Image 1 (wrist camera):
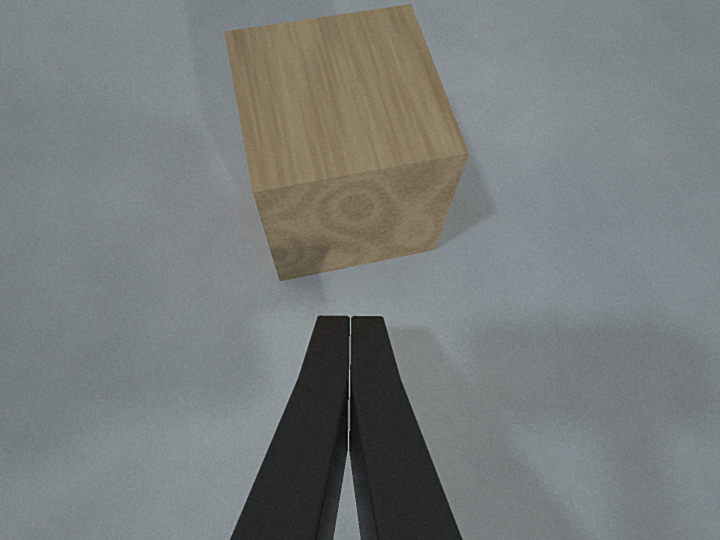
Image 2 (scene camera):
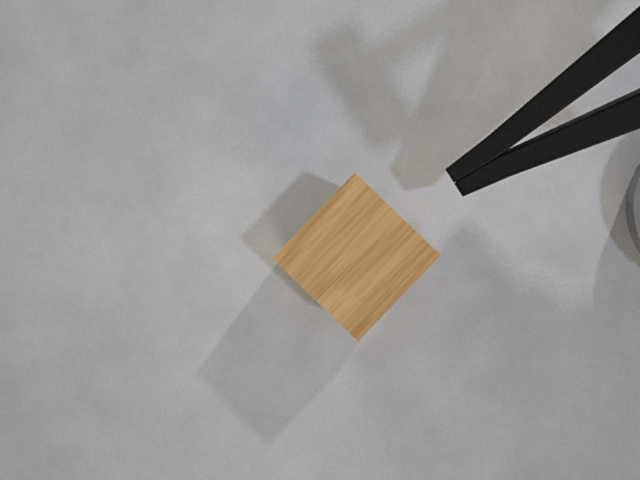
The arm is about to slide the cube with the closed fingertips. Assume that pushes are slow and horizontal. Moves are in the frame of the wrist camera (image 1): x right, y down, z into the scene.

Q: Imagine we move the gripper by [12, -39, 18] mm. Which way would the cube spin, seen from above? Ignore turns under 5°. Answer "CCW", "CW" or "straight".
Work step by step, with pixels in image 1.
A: The push goes from [349, 352] to [399, 182].
In image 1, it goes mostly up.
The center of mass is at [340, 152]. Projected to the push's height, it's at [340, 135].
The push's line passes right of the center of mass.
Pushing up, right of the center of mass, turns it counterclockwise.
Answer: CCW

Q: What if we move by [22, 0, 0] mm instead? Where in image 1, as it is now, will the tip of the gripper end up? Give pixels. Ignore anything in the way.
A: [455, 354]

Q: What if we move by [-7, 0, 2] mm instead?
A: [319, 350]

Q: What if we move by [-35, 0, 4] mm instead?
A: [192, 349]
